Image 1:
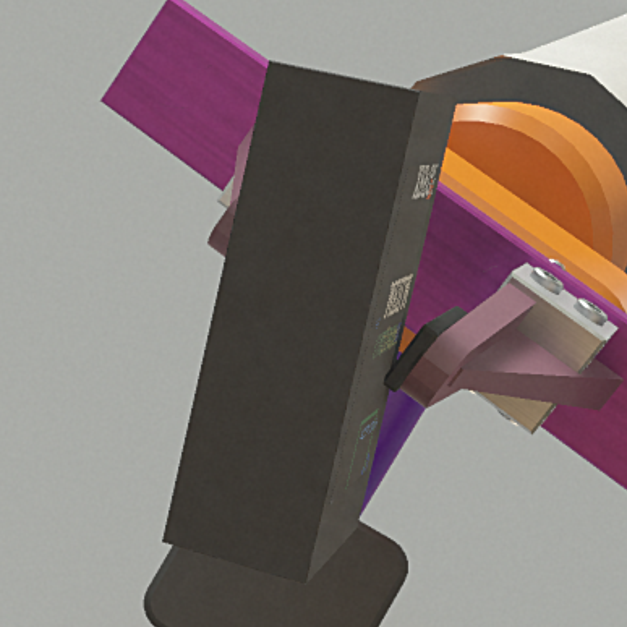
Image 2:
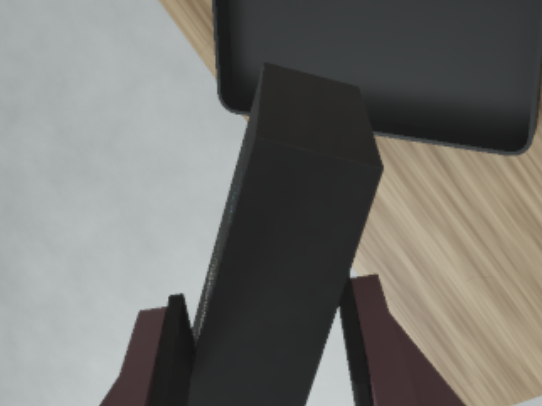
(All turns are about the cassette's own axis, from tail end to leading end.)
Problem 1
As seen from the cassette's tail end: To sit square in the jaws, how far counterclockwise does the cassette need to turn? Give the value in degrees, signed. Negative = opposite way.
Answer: 23
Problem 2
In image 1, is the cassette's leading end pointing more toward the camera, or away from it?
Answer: Toward
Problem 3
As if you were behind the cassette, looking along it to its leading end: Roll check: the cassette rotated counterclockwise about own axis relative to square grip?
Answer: No
